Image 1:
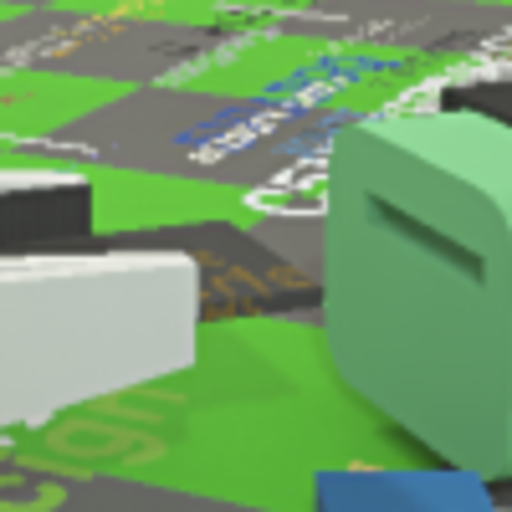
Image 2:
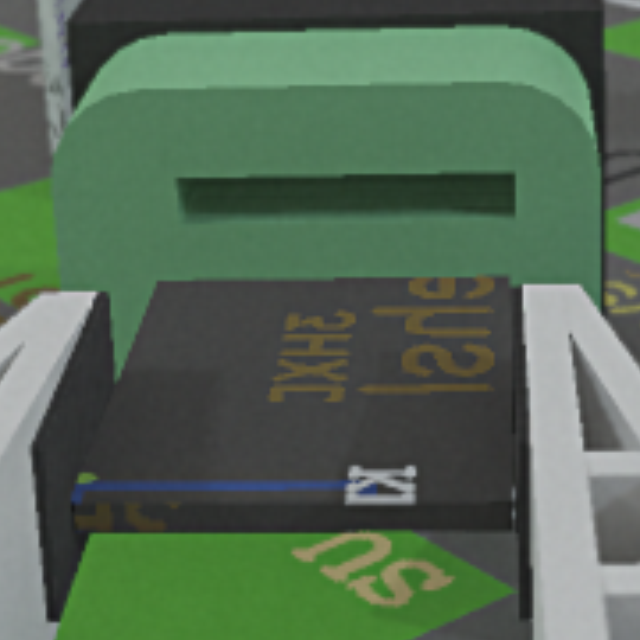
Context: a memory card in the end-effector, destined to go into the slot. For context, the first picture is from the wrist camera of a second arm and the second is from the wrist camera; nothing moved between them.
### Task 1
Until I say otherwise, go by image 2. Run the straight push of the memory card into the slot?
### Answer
Yes. It's lined up and straight, so slide it straight in.
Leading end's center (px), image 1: (273,260)
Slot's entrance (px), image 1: (421,238)
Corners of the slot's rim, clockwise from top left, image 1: (366,189), (484,257), (482,292), (365,221)
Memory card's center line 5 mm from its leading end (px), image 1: (230,265)
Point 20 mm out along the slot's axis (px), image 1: (254,259)
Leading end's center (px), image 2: (333,291)
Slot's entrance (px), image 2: (345,198)
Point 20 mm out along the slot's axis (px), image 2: (327,299)
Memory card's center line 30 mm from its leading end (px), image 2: (294,499)
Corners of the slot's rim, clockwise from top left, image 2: (176,178), (515,171), (516,219), (179,225)
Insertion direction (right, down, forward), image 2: [0.07, -0.32, 0.94]
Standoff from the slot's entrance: 17.9 mm
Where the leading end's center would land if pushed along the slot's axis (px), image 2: (349,201)
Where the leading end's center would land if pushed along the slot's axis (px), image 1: (422,241)

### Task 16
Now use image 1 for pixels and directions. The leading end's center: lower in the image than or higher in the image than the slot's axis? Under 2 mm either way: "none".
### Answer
none
